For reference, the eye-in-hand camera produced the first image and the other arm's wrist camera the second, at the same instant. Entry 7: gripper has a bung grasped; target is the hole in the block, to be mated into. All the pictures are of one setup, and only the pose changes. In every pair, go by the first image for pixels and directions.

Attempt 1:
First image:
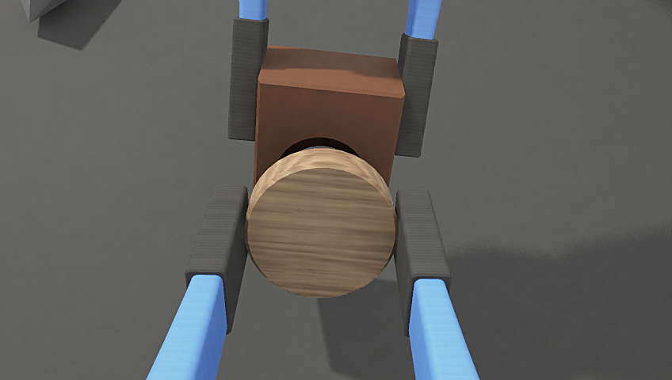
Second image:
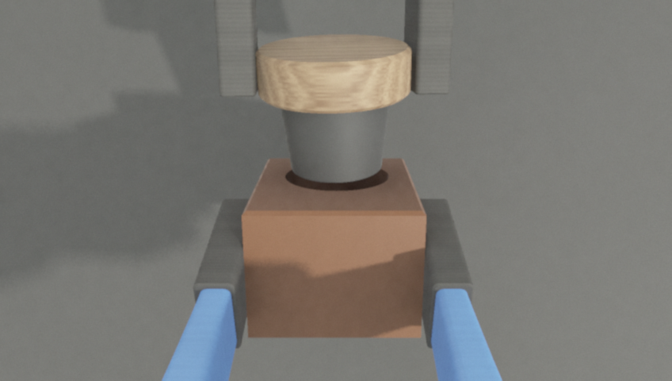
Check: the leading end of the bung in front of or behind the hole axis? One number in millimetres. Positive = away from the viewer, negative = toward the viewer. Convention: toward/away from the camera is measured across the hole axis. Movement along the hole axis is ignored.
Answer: 0.1
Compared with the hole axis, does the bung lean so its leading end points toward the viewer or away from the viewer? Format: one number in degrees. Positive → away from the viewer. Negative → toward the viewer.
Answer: 6.5
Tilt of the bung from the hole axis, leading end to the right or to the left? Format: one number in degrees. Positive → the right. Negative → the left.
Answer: -1.7
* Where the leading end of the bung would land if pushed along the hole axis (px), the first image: (320, 179)

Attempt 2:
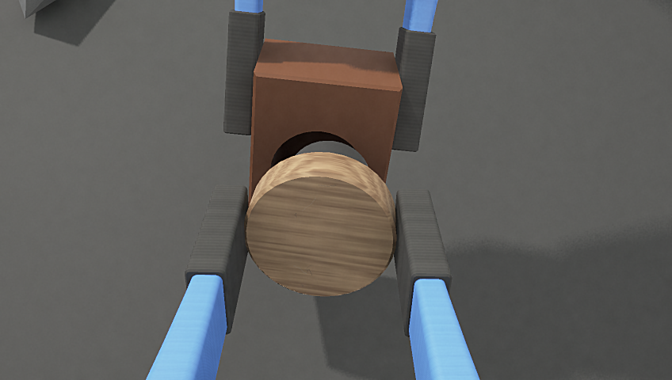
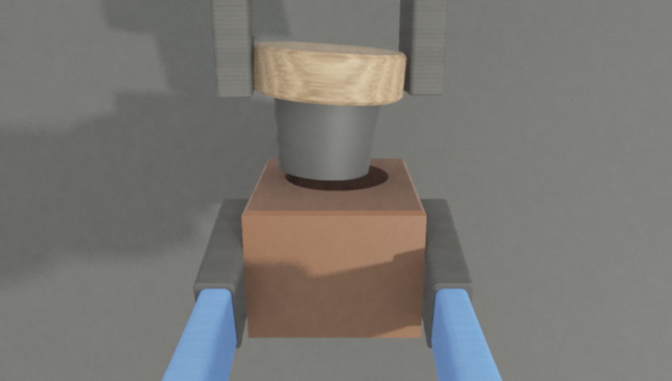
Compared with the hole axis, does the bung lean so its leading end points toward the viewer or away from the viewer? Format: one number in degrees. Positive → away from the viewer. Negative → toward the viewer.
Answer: -0.2
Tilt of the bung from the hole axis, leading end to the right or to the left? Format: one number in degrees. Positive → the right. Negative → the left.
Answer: 4.0
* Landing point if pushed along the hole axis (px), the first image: (329, 173)
